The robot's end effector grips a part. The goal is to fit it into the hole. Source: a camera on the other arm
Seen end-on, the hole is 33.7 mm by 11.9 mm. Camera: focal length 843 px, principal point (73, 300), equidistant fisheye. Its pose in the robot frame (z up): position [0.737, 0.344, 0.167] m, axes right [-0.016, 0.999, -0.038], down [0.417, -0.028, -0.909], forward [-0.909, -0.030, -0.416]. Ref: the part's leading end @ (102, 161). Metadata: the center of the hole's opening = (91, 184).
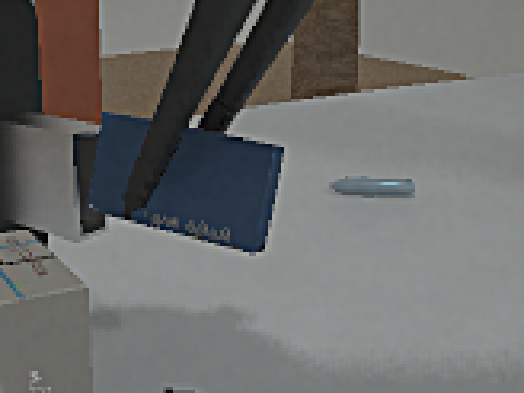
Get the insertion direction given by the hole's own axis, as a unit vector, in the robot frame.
[-0.71, -0.71, 0.00]
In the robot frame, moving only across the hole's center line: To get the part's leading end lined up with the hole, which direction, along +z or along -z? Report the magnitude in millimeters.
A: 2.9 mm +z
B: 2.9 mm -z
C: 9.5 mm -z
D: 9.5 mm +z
C
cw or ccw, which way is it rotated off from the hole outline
cw
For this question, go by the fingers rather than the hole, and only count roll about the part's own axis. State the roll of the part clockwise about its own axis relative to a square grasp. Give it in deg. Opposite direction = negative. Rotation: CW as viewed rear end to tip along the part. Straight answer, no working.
26
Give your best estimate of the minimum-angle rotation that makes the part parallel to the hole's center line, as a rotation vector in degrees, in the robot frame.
[3, -3, -12]
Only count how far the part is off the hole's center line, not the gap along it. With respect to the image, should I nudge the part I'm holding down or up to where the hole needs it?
down
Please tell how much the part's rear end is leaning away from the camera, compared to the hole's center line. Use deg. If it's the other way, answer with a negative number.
13
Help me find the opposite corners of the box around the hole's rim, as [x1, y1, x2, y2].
[77, 132, 105, 236]
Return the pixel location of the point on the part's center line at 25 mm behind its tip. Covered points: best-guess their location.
(170, 176)
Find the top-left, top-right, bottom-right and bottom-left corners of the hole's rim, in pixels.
(77, 139), (102, 132), (105, 227), (81, 236)
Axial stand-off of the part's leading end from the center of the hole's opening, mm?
6.5 mm
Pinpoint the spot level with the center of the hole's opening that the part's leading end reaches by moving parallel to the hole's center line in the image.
(88, 158)
